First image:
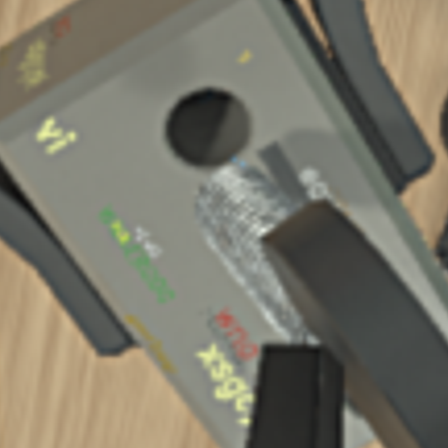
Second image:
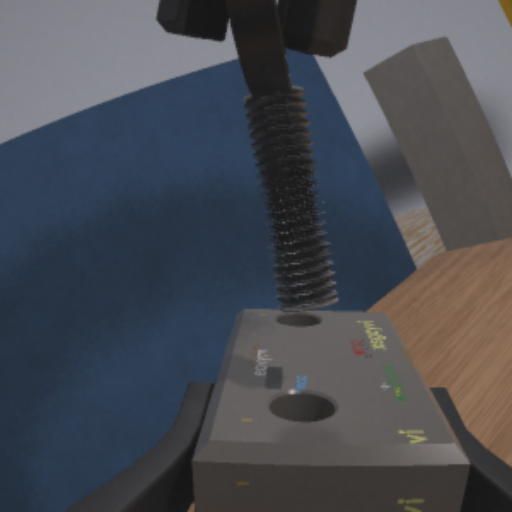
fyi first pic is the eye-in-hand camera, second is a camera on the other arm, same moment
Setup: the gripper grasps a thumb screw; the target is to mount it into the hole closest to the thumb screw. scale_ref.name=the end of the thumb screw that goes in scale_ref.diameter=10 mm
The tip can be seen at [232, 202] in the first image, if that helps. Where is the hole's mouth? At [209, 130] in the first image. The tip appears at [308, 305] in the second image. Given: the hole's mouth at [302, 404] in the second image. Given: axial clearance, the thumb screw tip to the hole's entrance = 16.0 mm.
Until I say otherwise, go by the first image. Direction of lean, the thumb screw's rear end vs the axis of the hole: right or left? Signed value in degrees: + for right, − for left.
12
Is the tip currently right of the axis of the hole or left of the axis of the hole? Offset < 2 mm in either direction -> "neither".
neither
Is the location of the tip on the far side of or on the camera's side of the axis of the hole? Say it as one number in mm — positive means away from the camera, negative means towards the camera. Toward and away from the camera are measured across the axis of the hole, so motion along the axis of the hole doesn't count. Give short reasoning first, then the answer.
The first image: tip at [232, 202], hole at [209, 130]
The second image: tip at [308, 305], hole at [302, 404]
Let g be the gap along the axis, d the offset away from the first image's camera, and s the offset to the right in the first image
s ≈ 0.4 mm
In the first image it looks 8.7 mm out along the axis: 0.37 g + 0.93 d = 8.7
In the second image it looks 15.7 mm out along the axis: 0.89 g + 0.43 d + 0.11 s = 15.7
Solving: g = 16.2 mm, d = 2.9 mm
Answer: 2.9
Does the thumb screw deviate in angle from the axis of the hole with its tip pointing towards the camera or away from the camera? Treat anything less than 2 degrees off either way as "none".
towards
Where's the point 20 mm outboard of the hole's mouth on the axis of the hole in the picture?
[226, 194]
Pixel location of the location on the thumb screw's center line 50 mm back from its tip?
[432, 432]
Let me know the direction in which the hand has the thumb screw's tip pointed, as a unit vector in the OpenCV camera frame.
[-0.40, -0.37, 0.84]
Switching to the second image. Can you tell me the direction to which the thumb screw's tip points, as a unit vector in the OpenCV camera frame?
[0.16, 0.97, 0.16]
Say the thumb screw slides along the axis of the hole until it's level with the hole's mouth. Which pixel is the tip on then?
[304, 397]
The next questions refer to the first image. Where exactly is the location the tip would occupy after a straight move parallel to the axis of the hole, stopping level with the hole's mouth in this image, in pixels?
[218, 150]
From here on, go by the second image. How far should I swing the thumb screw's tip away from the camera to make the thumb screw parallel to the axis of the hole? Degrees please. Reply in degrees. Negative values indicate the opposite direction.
6
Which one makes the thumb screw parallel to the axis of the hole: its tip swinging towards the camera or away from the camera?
away
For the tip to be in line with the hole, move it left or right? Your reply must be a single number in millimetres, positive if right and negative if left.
-0.3
